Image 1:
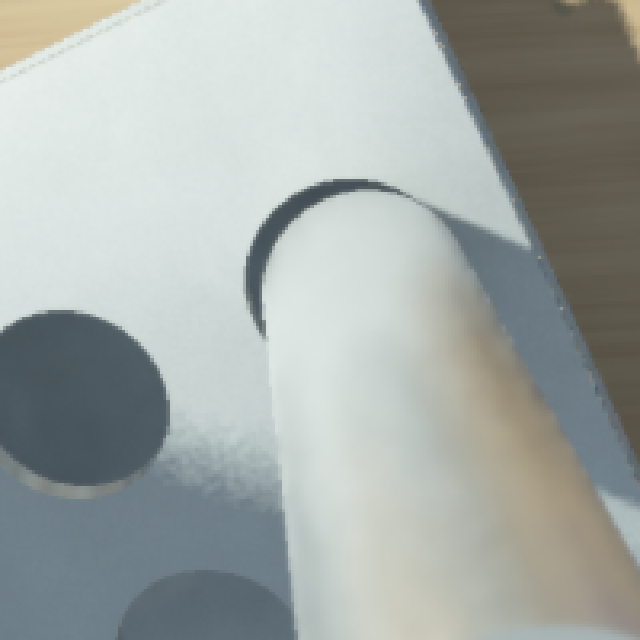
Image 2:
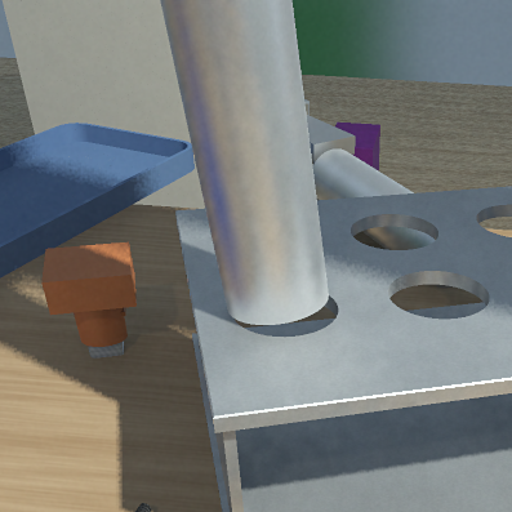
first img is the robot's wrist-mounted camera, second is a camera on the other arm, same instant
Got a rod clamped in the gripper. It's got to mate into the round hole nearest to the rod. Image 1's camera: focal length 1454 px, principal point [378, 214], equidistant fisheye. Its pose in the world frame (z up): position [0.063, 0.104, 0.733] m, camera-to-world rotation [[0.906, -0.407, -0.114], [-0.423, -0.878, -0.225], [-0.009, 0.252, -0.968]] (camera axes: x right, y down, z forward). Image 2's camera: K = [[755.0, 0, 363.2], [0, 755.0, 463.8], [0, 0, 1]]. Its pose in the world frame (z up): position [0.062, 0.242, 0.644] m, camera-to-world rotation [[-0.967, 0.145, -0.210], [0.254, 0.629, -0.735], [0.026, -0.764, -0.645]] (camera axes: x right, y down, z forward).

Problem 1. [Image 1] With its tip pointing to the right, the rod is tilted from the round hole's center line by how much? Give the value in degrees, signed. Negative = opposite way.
-7
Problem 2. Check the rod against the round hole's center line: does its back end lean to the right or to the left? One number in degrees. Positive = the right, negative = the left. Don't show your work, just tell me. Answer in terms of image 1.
7
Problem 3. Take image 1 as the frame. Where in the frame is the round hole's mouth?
[351, 282]
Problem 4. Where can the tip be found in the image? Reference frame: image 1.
[366, 291]
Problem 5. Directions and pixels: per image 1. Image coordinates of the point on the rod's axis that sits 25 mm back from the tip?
[386, 354]
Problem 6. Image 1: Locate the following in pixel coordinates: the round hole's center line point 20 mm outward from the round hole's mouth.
[347, 329]
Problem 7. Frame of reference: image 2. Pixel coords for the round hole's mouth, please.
[285, 309]
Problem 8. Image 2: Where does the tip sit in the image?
[278, 300]
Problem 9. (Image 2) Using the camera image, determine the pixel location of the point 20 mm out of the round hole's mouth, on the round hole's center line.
[282, 242]
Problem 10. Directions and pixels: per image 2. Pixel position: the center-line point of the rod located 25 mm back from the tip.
[263, 213]
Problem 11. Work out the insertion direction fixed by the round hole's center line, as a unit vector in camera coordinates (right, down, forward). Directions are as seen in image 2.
[-0.03, 0.76, 0.64]
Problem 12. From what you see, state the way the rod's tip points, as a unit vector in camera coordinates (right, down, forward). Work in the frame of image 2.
[0.09, 0.78, 0.62]
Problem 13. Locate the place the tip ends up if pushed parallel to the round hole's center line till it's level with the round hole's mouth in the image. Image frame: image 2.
[278, 307]
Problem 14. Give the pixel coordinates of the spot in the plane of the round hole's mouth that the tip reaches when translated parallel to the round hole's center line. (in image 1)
[366, 286]
